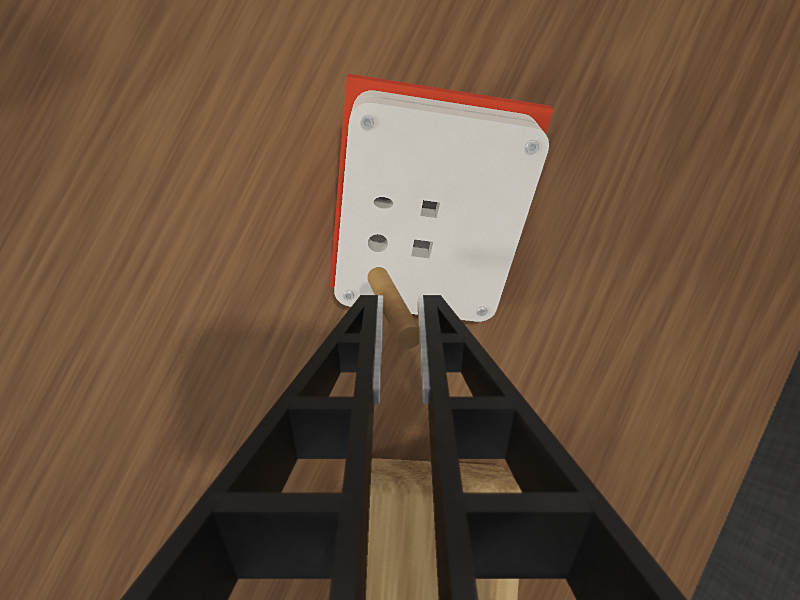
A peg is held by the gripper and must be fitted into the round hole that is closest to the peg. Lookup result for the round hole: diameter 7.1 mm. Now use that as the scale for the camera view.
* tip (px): (377, 276)
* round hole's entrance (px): (377, 243)
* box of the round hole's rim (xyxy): [367, 234, 387, 252]
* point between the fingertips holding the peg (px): (400, 301)
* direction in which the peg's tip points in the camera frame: [-0.27, -0.50, 0.82]
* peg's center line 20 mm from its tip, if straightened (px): (375, 314)

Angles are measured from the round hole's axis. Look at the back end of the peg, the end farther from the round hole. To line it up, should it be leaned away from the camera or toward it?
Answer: Away
